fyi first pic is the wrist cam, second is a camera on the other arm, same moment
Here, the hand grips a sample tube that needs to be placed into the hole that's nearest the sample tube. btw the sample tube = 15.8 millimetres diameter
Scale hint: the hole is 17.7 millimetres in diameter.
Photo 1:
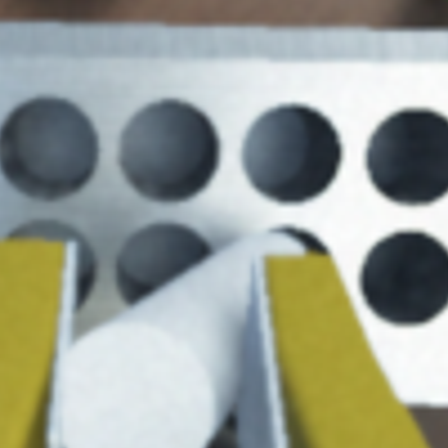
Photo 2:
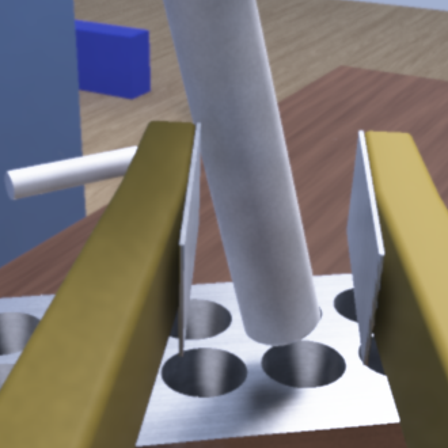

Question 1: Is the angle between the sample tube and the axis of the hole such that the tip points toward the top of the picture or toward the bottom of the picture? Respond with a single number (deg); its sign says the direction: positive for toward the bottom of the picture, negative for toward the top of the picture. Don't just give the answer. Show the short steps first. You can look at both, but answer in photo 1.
Tip at [266, 278]
50 mm back along its center line: [221, 320]
If it were straight, that would be at [304, 327]
The difference has a component of 5.1 px toward the top of the picture
At about 7.45 px/mm, that's 5.1 / 7.45 = 0.7 mm
Its tail end leans asin(0.7 / 50) = 1° that way, so its tip points toward the bottom of the picture
Final answer: 1

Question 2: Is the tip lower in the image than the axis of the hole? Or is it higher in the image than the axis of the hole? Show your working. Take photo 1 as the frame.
Tip at [266, 278], hole at [287, 275]
Gap along the axis ≈ 9.2 mm
Pushed straight in, it lands at [261, 271]
Its miss has a component of 4.1 px toward the top of the picture
Scale that way ≈ 5.79 px/mm
Offset = 4.1 / 5.79 = 0.7 mm
Final answer: Higher

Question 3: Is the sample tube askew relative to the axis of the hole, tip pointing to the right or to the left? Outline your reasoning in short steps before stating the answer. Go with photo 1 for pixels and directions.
Tip at [266, 278]
50 mm back along its center line: [221, 320]
If it were straight, that would be at [304, 327]
The difference has a component of 81.8 px to the left
At about 7.56 px/mm, that's 81.8 / 7.56 = 10.8 mm
Its tail end leans asin(10.8 / 50) = 12° that way, so its tip points to the right
Final answer: Right

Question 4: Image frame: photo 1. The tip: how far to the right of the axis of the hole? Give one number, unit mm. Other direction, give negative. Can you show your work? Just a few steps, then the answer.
Tip at [266, 278], hole at [287, 275]
Gap along the axis ≈ 9.2 mm
Pushed straight in, it lands at [261, 271]
Its miss has a component of 26.0 px to the left
Scale that way ≈ 5.84 px/mm
Offset = 26.0 / 5.84 = 4.5 mm
Final answer: -4.5
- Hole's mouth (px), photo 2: [303, 363]
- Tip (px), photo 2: [283, 325]
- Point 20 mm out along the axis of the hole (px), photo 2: [307, 277]
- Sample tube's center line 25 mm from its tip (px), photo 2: [258, 217]
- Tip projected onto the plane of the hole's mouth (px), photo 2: [281, 363]

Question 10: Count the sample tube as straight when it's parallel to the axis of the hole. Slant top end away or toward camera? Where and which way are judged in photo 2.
away

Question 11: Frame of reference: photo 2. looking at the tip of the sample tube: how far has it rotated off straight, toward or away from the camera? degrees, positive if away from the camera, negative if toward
+2°
